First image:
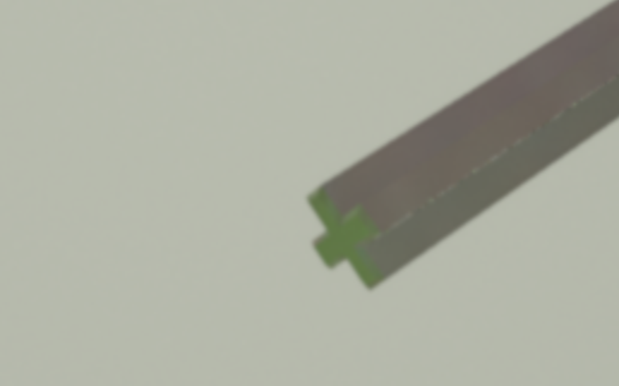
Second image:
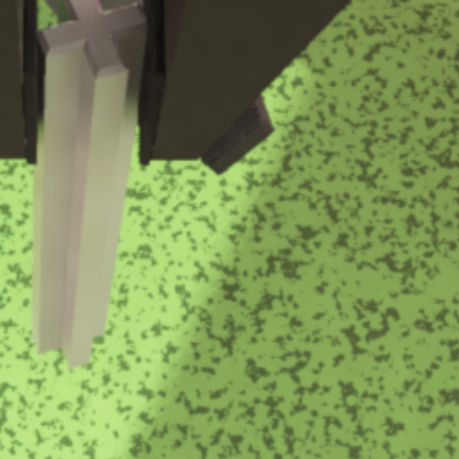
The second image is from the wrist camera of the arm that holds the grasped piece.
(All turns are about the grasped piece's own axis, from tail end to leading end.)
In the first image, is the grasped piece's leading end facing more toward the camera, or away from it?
Toward
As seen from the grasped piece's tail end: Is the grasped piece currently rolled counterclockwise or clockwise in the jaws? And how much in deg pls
Counterclockwise, 19.1 degrees
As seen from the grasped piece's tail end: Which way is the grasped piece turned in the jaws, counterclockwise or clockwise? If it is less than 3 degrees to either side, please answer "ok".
Counterclockwise
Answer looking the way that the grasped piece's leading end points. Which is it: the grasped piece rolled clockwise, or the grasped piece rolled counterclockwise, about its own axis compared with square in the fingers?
Counterclockwise
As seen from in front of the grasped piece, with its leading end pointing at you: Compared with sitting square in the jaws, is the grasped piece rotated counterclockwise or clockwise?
Clockwise
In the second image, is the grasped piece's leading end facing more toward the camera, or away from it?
Away
